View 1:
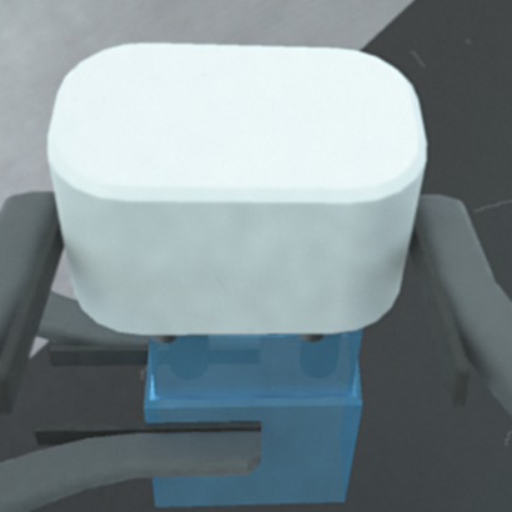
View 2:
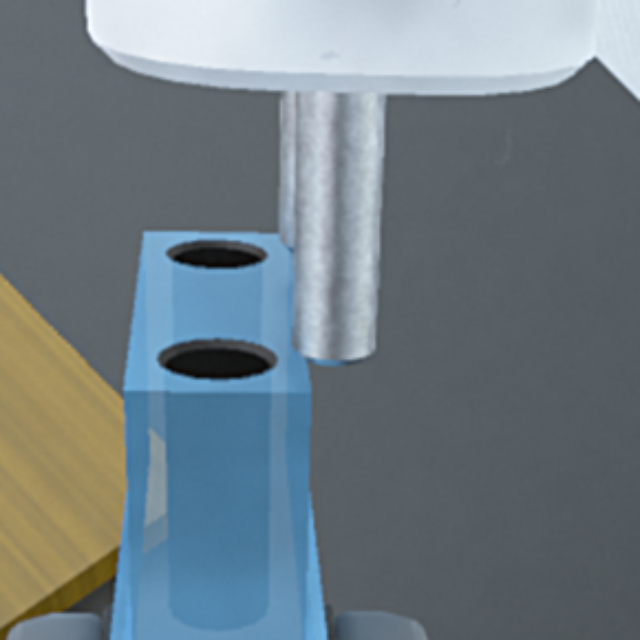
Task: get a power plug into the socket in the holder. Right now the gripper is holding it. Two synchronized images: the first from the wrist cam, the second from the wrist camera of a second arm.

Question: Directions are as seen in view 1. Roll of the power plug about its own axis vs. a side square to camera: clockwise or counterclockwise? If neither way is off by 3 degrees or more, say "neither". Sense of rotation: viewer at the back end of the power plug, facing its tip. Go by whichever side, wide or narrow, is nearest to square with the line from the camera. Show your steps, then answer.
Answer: Across its tip, its midline runs from [149, 332] to [326, 330]
Square to the camera, that would run from [149, 332] to [326, 330]
So it's rolled about 0°
Final answer: neither
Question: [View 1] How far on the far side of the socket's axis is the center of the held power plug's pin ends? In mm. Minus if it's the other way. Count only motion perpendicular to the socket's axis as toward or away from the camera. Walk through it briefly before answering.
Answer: View 1: tip at [239, 331], socket at [256, 299]
View 2: tip at [322, 297], socket at [217, 301]
Let g be the gap along the axis, d the offset away from view 1's camera, and s the offset to the right in view 1
s ≈ -2.2 mm
In view 1 it looks -4.1 mm out along the axis: 0.61 g + 0.79 d + 0.01 s = -4.1
In view 2 it looks 0.4 mm out along the axis: 0.95 g + 0.32 s = 0.4
Solving: g = 1.2 mm, d = -6.1 mm
Final answer: -6.1
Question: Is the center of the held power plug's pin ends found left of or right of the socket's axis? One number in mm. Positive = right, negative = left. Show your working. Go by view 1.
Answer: Tip at [239, 331], socket at [256, 299]
Gap along the axis ≈ 1.2 mm
Pushed straight in, it lands at [239, 336]
Its miss has a component of 16.8 px left
Scale that way ≈ 7.47 px/mm
Offset = 16.8 / 7.47 = 2.2 mm
Final answer: -2.2
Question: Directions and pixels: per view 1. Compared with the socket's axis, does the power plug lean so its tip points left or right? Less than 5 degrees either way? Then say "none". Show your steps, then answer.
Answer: Tip at [239, 331]
30 mm back along its center line: [241, 168]
If it were straight, that would be at [241, 168]
The difference has a component of 0.0 px left
At about 9.23 px/mm, that's 0.0 / 9.23 = 0.0 mm
Its back end leans asin(0.0 / 30) = 0° that way
Final answer: none
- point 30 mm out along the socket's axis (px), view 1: [261, 139]
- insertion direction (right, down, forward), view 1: [-0.09, 0.71, 0.70]
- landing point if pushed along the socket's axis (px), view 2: [322, 316]
